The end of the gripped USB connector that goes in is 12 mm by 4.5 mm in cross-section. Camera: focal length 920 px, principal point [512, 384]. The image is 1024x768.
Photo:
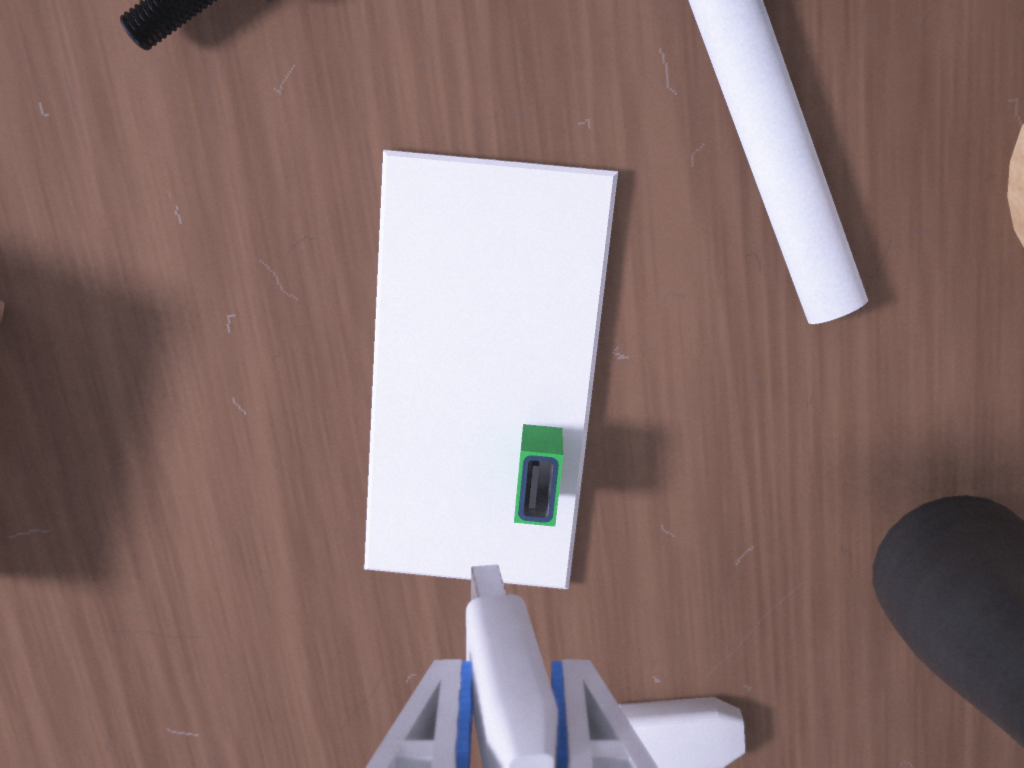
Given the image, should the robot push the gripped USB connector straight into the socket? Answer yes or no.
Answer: No. Tilt the gripped USB connector's rear end 12° to the left and 2° toward the viewer, pivoting on its tip. Roll it 5° clockwise, as seen from its rear end. Move the gripped USB connector 8 mm to the right. Then push it straight in.

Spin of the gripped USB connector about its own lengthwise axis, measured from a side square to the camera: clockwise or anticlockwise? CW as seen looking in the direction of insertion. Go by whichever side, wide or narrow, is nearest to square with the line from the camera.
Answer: clockwise
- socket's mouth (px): [538, 489]
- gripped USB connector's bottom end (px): [484, 596]
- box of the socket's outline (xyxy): [522, 459, 553, 518]
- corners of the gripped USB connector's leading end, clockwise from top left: [470, 565], [498, 563], [498, 626], [471, 629]
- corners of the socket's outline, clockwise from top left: [528, 459], [553, 462], [547, 518], [522, 515]
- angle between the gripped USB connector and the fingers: 11°
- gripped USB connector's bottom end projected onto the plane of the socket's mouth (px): [499, 486]
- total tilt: 12°
